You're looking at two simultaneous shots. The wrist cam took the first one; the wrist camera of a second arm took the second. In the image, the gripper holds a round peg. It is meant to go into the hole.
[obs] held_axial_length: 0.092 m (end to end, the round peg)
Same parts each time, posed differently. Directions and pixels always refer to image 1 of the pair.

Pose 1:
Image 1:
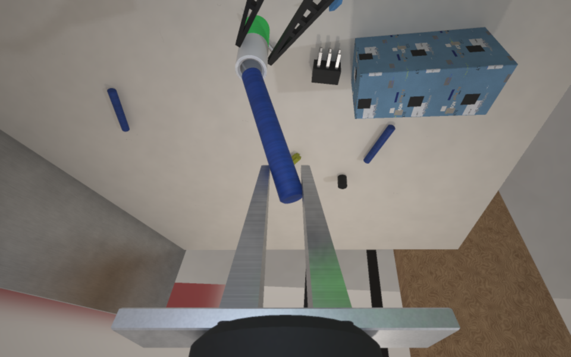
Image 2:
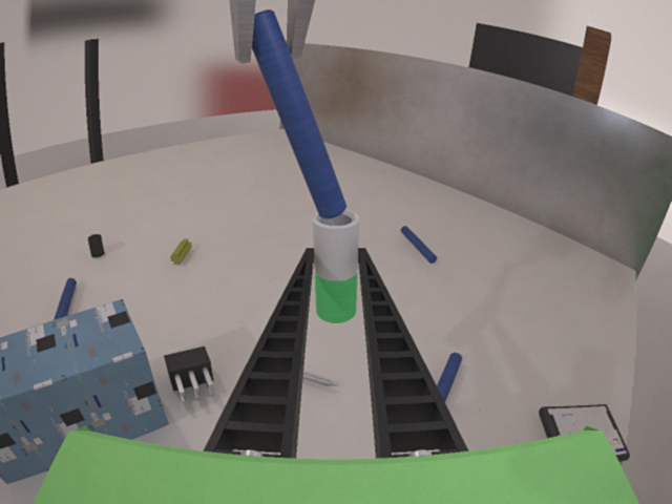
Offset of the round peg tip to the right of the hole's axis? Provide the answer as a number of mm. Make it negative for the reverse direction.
0.5
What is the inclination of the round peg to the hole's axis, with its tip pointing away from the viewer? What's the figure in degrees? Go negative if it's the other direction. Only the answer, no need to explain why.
-4
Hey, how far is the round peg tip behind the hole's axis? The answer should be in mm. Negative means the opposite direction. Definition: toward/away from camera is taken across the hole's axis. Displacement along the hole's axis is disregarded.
1.6
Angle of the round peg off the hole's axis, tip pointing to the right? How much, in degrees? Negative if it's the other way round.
-18
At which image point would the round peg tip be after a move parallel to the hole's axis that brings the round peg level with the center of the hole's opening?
x=251, y=73
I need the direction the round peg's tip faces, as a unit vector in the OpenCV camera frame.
[-0.29, -0.87, 0.40]

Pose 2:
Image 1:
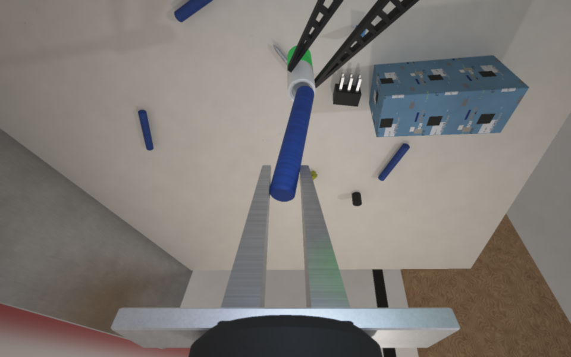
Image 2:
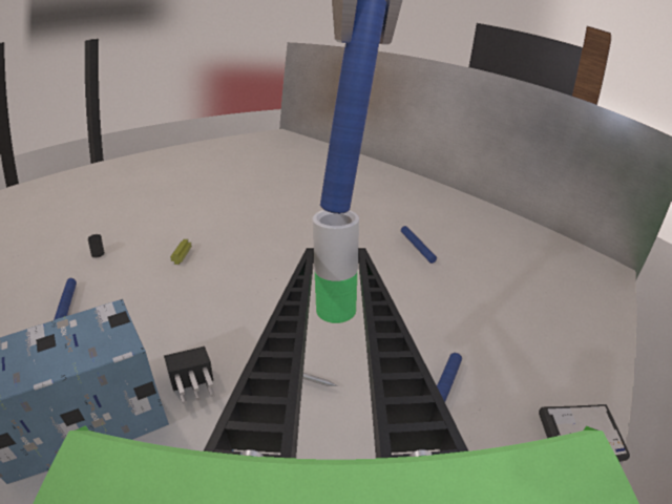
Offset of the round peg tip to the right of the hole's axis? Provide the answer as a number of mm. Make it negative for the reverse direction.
2.8
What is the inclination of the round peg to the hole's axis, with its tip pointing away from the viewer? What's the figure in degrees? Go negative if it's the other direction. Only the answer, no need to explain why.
2
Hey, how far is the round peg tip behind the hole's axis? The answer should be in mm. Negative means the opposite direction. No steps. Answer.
-2.4
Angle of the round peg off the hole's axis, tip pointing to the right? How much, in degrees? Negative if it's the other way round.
10
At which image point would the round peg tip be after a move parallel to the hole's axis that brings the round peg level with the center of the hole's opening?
x=305, y=88
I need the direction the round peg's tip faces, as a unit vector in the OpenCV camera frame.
[0.18, -0.77, 0.61]
